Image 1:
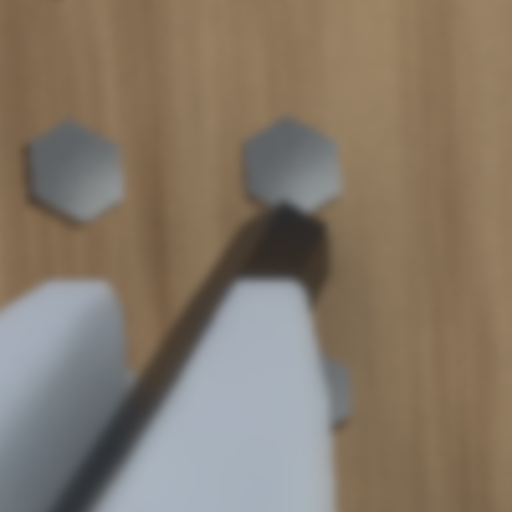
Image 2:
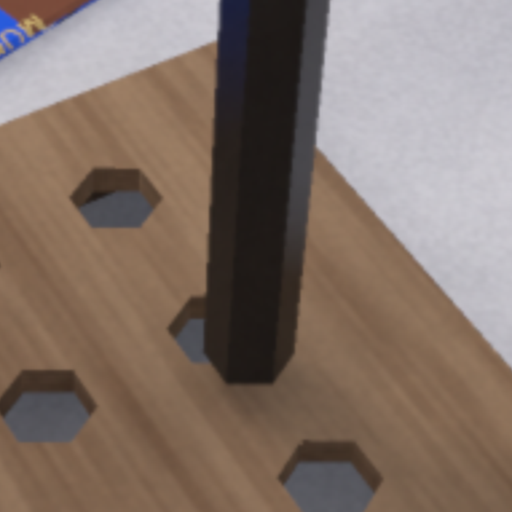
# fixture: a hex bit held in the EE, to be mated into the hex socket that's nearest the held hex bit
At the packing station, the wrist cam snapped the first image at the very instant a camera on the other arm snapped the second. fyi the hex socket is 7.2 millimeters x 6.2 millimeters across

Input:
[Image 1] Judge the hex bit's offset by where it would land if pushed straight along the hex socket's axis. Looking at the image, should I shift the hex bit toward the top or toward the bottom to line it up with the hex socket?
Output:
Shift it toward the top of the image.
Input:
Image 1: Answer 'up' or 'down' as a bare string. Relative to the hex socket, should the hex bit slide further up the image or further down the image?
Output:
up
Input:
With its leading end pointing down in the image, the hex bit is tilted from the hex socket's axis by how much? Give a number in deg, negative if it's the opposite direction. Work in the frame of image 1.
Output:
0
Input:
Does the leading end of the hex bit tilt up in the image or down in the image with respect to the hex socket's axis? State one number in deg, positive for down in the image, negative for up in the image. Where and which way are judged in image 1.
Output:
0
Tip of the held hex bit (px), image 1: (286, 247)
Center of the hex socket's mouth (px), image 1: (290, 171)
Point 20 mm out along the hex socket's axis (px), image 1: (247, 237)
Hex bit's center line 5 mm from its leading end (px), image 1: (276, 264)
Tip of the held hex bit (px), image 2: (248, 356)
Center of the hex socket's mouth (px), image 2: (216, 329)
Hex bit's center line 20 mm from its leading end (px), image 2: (263, 156)
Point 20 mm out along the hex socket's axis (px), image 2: (227, 132)
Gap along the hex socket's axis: 2 mm
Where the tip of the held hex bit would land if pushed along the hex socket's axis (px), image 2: (247, 374)
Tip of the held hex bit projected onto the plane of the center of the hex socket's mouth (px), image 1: (290, 240)
